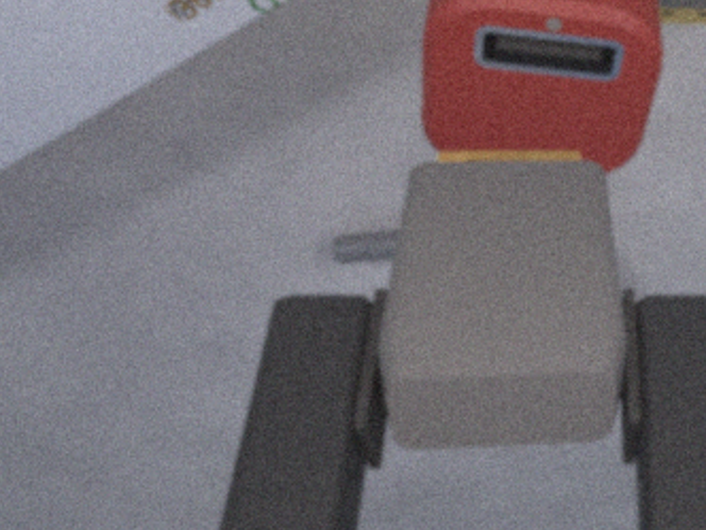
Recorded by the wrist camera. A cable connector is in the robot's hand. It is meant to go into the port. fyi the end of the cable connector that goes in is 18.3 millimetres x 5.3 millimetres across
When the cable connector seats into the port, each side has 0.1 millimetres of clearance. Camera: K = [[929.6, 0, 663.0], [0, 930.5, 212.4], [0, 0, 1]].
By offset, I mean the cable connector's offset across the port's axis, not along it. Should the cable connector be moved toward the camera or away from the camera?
toward the camera
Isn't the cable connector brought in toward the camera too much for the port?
No
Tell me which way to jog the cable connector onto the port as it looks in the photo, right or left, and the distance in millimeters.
Right, 4.6 millimeters
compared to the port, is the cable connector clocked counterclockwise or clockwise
counterclockwise
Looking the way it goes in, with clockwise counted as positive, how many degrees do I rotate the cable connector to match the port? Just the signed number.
+7
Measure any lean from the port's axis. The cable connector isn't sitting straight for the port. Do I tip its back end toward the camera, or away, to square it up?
Away
